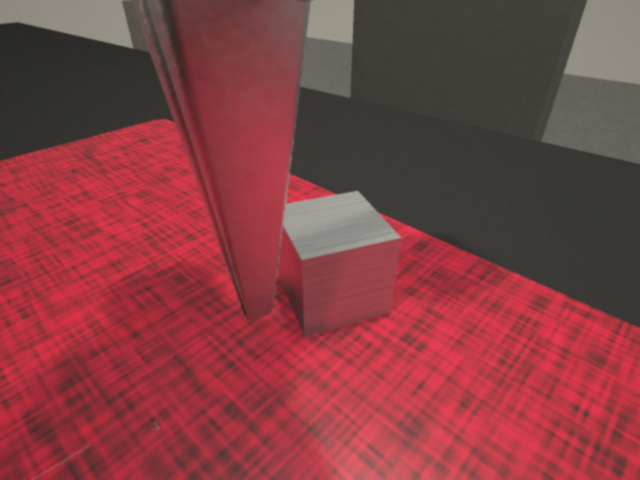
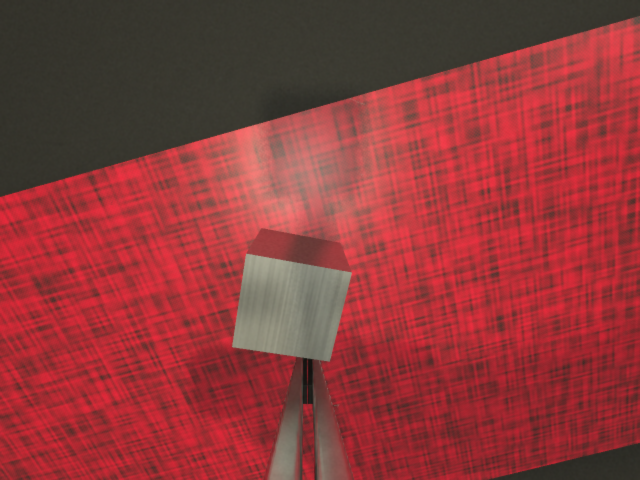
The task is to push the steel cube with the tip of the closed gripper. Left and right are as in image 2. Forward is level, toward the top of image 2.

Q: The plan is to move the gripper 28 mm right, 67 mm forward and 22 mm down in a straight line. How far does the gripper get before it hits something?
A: About 10 mm
